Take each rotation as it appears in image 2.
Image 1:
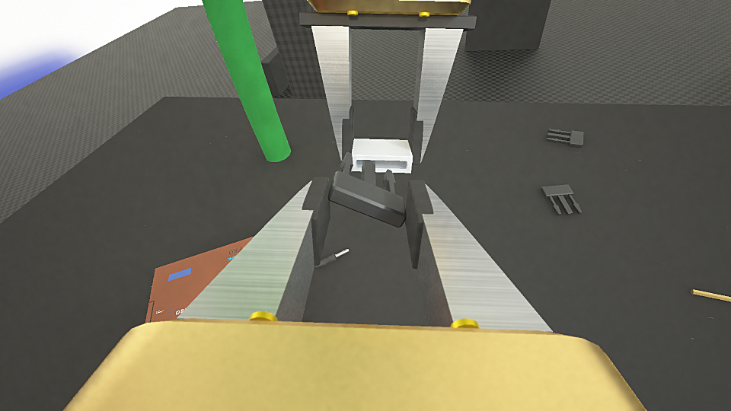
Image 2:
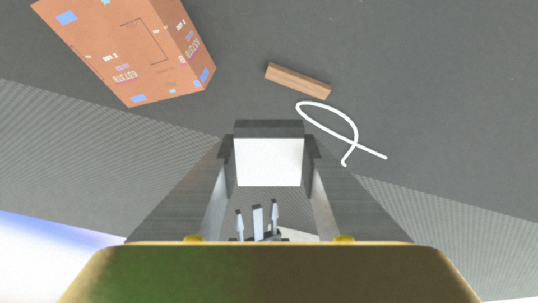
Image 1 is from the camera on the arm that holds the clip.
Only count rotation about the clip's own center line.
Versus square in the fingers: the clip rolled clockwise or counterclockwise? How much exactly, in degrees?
23 degrees counterclockwise
